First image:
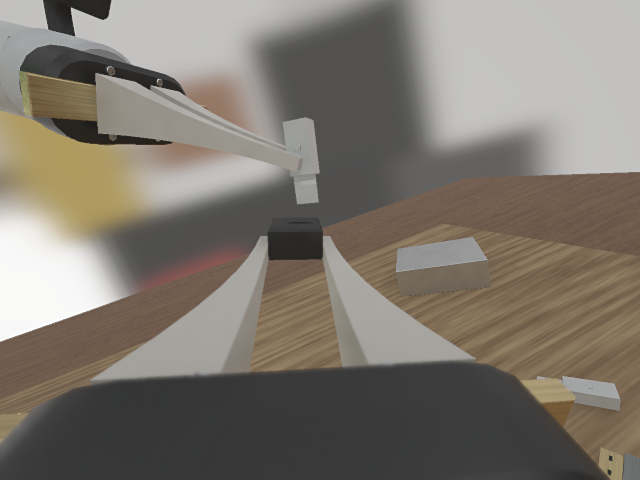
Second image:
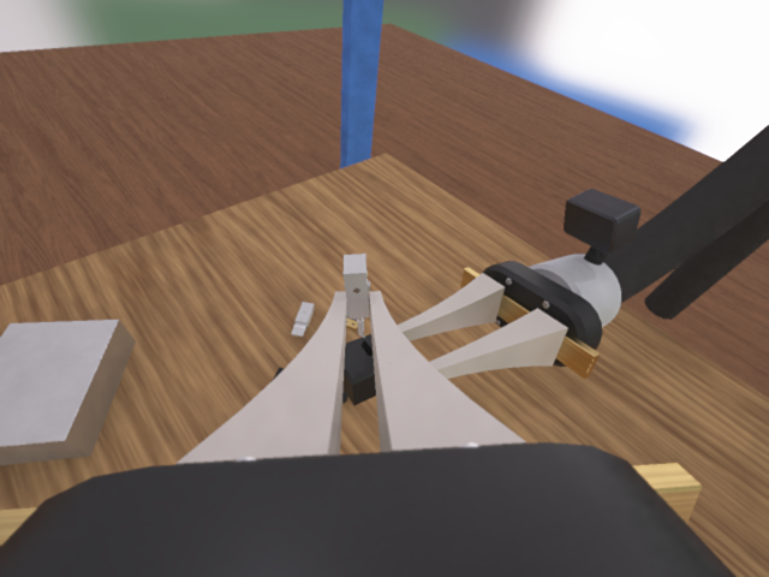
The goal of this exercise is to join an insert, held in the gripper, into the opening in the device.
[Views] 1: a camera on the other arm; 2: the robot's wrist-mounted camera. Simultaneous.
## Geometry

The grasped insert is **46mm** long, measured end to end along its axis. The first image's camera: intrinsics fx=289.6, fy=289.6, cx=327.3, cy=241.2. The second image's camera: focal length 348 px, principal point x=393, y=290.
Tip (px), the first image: x=308, y=203
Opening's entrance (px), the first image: x=300, y=222
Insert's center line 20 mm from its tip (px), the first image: x=304, y=168
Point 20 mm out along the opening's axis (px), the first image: x=300, y=188
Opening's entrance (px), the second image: x=367, y=349
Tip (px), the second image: x=361, y=328
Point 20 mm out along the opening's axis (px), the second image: x=366, y=321
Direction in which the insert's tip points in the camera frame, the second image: [0.00, 0.73, 0.68]
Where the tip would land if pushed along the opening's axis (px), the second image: x=362, y=344
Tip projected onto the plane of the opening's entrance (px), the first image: x=308, y=222
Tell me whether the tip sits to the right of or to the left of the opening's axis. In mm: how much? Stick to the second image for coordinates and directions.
Left, 2.9 mm
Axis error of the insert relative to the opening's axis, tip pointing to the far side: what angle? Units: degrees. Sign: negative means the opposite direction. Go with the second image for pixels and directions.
9
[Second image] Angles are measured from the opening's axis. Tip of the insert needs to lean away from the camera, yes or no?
No
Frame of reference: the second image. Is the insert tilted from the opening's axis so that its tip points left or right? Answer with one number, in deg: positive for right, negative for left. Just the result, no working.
1
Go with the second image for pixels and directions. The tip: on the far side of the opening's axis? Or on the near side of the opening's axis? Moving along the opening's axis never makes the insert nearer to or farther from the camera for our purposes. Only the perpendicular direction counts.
Far side
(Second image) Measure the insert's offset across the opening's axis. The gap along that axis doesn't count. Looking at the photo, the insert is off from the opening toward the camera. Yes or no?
No
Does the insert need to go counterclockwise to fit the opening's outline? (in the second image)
Yes
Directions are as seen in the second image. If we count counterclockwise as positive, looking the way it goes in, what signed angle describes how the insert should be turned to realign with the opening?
25°
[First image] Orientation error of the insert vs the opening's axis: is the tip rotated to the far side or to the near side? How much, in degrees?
Near side, 5°
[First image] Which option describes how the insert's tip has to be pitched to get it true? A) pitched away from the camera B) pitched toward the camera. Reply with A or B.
A
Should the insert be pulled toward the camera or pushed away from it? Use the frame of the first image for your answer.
pulled
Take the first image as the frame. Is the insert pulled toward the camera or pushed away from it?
pushed
